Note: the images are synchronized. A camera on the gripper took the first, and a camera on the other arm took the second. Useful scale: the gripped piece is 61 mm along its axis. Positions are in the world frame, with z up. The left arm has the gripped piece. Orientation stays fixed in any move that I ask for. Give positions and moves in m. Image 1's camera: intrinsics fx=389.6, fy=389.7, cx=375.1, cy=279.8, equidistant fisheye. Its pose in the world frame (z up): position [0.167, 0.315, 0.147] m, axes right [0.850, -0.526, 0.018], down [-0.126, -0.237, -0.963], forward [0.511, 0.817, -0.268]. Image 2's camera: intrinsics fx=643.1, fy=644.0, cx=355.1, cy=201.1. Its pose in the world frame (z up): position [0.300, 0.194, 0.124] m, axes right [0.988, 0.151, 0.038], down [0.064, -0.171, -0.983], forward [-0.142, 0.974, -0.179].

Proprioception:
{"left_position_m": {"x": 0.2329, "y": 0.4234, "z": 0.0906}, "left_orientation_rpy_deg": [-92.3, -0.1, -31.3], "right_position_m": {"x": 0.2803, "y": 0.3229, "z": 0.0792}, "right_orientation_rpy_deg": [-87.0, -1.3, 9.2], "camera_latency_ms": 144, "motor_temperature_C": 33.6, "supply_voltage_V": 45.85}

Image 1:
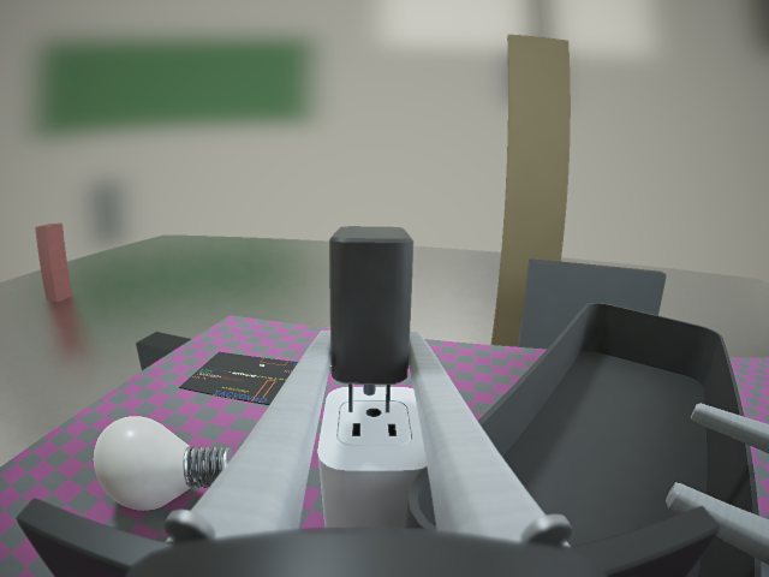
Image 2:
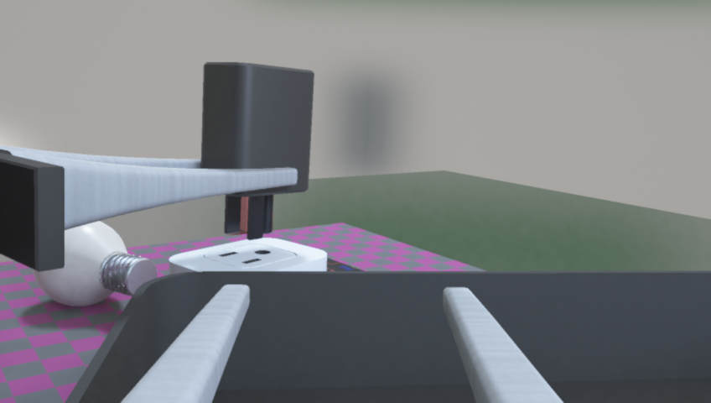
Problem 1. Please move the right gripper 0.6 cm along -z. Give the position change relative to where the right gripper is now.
{"x": 0.0000, "y": 0.0000, "z": -0.0060}
